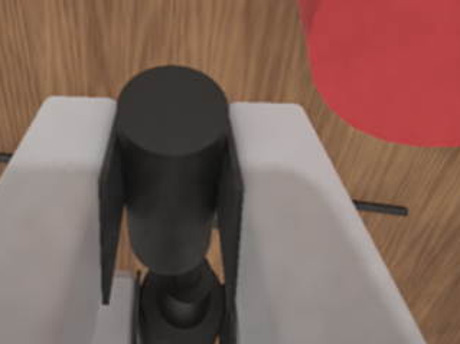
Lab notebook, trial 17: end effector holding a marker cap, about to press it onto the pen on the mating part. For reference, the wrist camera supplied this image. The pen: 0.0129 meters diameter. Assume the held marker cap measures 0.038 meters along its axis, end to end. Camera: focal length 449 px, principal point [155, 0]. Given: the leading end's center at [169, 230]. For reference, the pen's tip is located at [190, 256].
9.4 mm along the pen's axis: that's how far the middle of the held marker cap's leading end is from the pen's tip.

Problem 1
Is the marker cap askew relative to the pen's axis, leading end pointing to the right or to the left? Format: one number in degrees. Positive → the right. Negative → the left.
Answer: 3

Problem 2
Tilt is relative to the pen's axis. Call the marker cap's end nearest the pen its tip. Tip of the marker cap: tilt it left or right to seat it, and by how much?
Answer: Left by 3°

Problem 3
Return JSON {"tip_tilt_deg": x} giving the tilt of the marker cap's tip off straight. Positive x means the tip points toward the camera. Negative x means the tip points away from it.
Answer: {"tip_tilt_deg": -2}

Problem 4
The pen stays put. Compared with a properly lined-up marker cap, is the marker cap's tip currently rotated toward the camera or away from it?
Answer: The tip is rotated 2° away from the camera.

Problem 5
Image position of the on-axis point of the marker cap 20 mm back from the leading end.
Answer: [170, 174]

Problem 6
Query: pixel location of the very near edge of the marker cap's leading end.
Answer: [161, 275]

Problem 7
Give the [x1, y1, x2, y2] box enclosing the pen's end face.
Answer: [181, 247, 199, 266]

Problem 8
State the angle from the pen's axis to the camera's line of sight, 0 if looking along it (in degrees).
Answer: 25

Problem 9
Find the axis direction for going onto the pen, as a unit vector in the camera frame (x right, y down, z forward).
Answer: [-0.04, 0.81, 0.59]

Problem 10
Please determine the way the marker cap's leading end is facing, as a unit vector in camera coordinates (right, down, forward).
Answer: [0.01, 0.79, 0.61]

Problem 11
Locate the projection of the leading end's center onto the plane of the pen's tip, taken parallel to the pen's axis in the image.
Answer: [166, 253]
